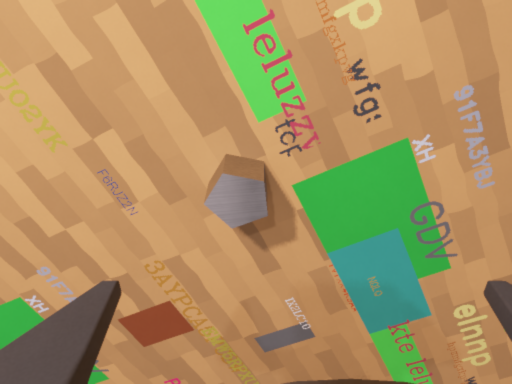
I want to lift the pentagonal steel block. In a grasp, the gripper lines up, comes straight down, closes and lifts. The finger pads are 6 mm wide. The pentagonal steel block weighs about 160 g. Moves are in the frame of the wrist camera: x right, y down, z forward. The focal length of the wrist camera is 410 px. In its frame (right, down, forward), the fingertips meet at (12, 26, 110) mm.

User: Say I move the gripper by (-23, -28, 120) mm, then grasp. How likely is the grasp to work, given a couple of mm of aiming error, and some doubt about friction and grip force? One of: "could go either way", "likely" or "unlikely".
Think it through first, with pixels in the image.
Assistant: Open fingertips: (149, 188) and (323, 187)
Their height above the table: 14 mm
Way in: clear.
The fingers overlap it by 9 mm from their tips.
Width at the pads: 32 mm
Once gripped, the pads press on it about 20° from head-on.
Weight: about 160 g
Center of mass: (239, 190), 3 mm horizontally from the middle of where it's gripped
The pads can hold that.
Answer: likely

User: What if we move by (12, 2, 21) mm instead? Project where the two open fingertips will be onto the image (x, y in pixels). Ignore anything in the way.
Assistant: (179, 276) and (485, 276)
